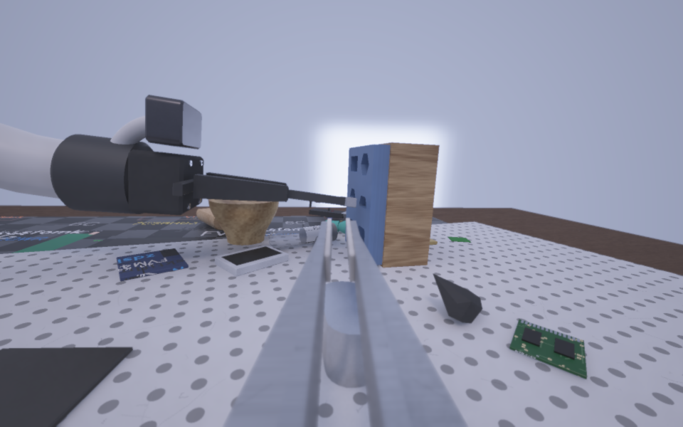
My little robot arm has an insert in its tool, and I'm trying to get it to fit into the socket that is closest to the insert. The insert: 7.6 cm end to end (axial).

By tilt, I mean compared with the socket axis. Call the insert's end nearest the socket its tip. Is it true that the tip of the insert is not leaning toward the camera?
No
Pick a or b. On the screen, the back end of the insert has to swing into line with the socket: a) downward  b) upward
a
